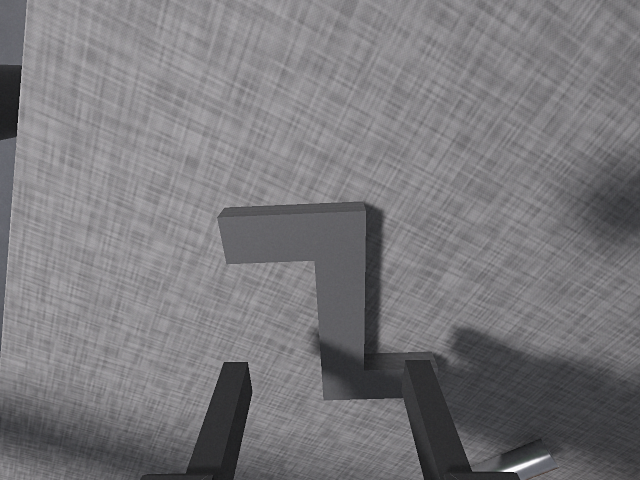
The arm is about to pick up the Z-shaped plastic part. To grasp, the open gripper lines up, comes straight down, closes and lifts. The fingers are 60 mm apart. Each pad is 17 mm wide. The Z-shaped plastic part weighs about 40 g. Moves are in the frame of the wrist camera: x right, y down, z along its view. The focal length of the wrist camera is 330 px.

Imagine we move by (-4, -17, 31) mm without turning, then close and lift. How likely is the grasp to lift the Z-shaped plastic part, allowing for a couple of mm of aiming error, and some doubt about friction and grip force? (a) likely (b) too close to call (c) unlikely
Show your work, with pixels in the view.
Open fingertips: (254, 317) and (378, 315)
Their height above the table: 6 mm
Way in: clear.
The fingers overlap it by 6 mm from their tips.
Width at the pads: 21 mm
Once gripped, the pads press on it head-on.
Weight: about 40 g
Center of mass: (340, 312), 2 mm horizontally from the middle of where it's gripped
The pads can hold that.
Answer: a

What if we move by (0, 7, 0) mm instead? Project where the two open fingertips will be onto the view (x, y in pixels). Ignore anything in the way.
(250, 394) and (403, 392)

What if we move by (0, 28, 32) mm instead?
(263, 407) and (386, 406)
